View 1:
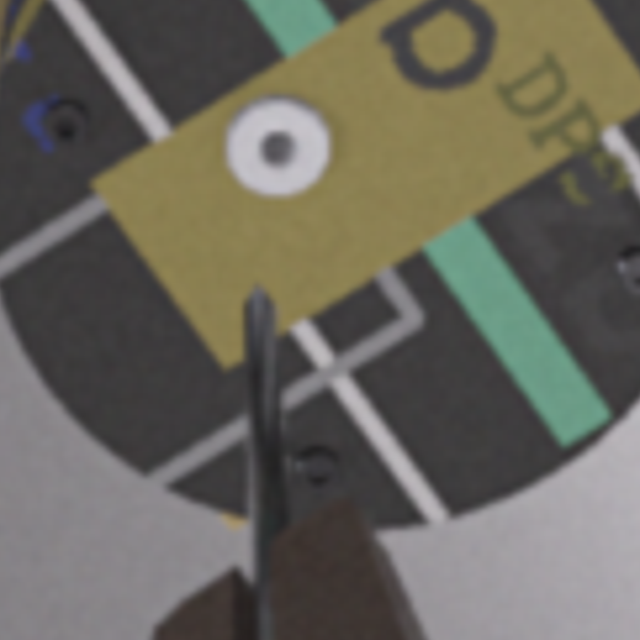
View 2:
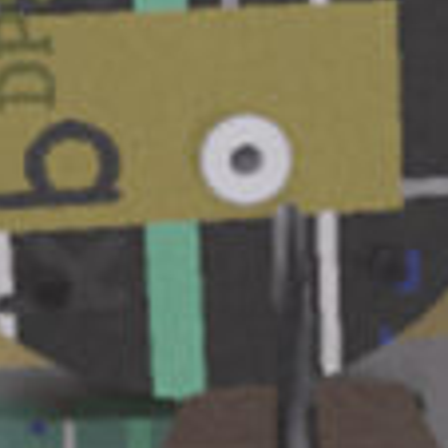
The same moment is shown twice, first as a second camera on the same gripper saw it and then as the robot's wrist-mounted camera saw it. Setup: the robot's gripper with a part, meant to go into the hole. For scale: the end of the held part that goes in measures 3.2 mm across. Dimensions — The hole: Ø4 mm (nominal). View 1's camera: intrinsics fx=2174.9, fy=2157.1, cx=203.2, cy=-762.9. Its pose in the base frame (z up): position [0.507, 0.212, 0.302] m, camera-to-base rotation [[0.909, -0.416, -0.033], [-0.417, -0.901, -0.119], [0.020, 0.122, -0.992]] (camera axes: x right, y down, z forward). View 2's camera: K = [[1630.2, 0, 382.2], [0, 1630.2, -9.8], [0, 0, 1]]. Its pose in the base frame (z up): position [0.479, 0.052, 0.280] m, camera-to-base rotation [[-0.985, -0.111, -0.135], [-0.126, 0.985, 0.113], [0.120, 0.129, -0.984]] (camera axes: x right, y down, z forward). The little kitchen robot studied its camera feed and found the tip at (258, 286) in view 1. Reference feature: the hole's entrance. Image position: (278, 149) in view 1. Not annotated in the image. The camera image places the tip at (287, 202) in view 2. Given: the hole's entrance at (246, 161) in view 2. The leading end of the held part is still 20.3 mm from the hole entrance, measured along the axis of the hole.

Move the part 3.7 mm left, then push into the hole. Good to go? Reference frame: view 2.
No. Swing the part's rear end 2.8° right and 6.6° up in the image, pivoting on its tip. Then make that move, and guide it straight in.
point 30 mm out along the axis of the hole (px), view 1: (295, 327)
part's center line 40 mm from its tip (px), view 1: (271, 538)
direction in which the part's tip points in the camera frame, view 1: [0.00, 0.00, 1.00]
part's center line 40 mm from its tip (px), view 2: (295, 377)
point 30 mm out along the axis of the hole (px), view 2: (257, 230)
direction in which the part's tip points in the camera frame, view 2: [-0.07, -0.24, 0.97]
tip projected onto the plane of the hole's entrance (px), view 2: (277, 158)
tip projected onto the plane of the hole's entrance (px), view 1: (249, 169)
